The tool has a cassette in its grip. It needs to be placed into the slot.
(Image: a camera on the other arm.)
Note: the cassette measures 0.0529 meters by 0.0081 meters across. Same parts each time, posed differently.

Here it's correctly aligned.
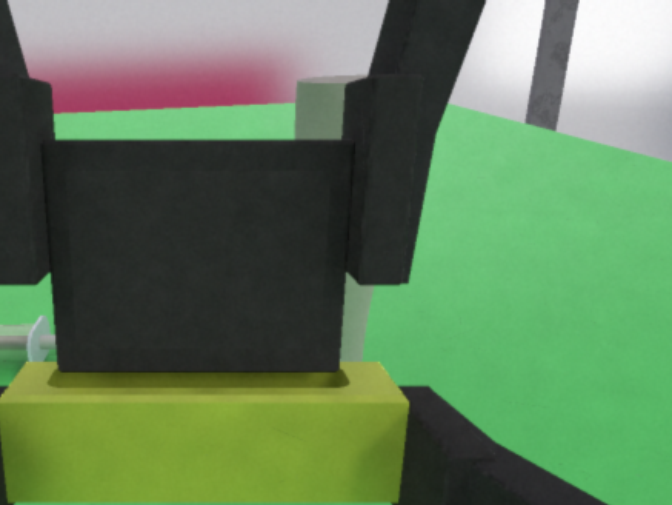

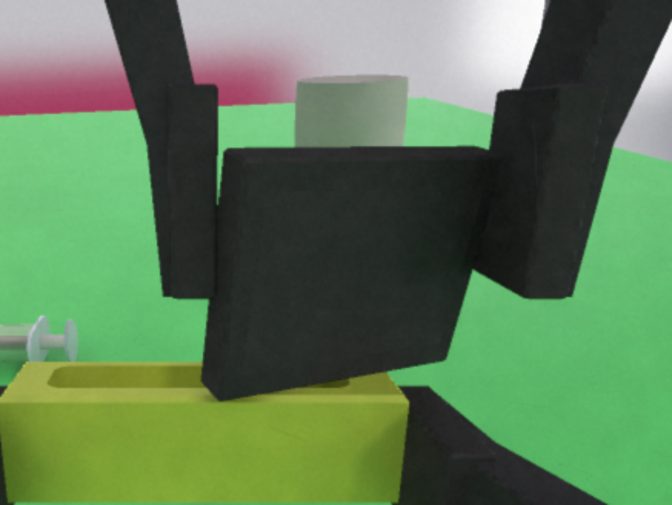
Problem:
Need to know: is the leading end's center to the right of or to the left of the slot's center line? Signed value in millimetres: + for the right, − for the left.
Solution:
25.3
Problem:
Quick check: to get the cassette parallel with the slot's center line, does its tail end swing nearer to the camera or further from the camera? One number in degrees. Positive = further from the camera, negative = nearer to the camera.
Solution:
9
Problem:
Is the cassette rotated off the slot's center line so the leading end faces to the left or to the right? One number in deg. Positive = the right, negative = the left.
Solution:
-6
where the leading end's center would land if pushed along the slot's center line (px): x=330, y=376
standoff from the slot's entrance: 1.0 mm

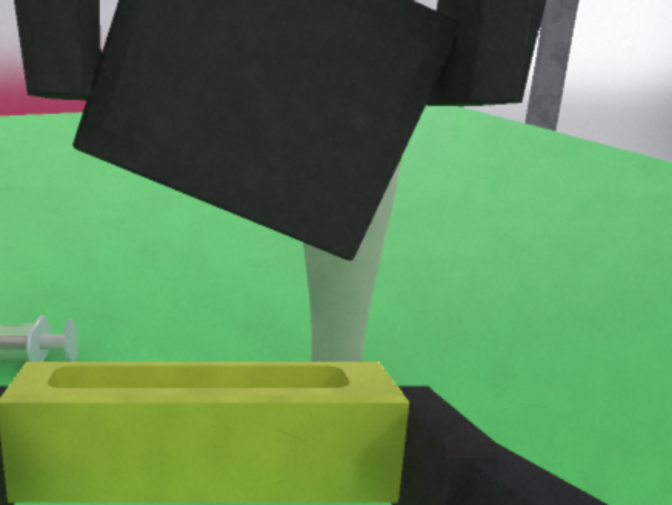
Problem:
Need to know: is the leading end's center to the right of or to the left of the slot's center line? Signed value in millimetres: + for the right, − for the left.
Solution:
3.0
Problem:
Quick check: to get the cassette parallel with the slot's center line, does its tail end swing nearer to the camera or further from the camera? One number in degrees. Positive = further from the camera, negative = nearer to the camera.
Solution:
-1
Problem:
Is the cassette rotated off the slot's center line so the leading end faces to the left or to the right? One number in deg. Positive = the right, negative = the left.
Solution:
-22
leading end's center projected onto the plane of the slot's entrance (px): x=214, y=374
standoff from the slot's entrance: 32.2 mm

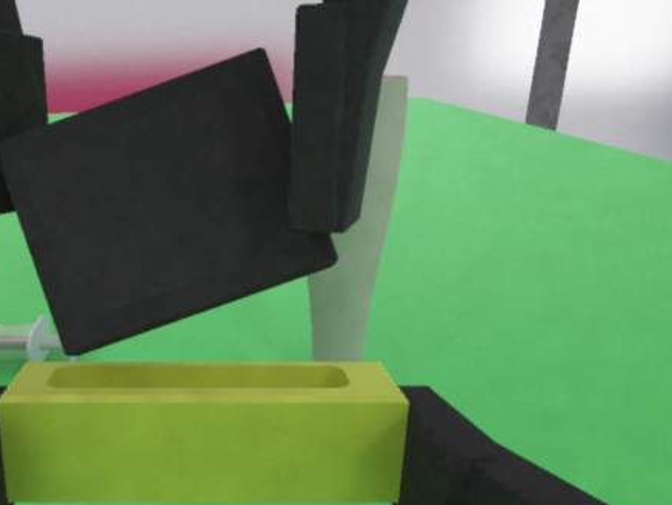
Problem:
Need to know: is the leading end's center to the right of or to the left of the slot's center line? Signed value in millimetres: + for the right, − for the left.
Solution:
0.7
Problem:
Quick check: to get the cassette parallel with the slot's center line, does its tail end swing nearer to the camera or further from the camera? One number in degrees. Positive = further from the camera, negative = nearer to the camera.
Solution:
-21
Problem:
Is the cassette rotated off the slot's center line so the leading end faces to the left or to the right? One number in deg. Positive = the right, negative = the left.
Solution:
19
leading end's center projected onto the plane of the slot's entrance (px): x=202, y=376
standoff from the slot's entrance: 13.0 mm

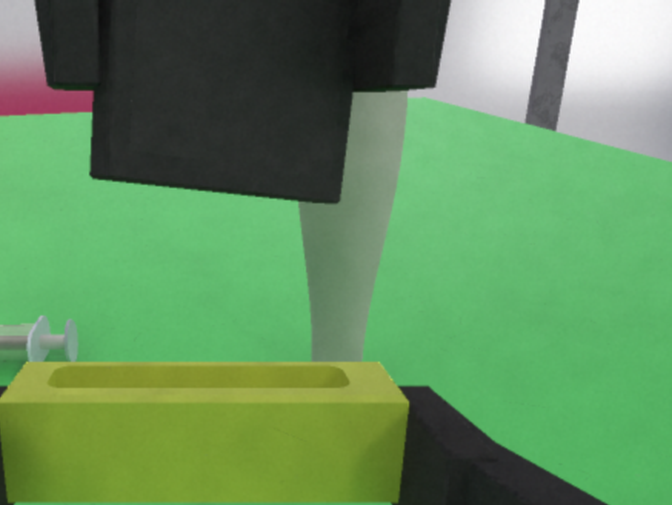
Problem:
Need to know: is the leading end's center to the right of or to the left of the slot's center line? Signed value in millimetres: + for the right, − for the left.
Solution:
4.9
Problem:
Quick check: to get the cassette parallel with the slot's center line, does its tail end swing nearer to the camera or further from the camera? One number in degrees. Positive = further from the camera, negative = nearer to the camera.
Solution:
-7
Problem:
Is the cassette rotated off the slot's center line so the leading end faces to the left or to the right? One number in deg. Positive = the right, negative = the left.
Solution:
-5
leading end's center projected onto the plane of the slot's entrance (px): x=223, y=357
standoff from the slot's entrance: 33.4 mm
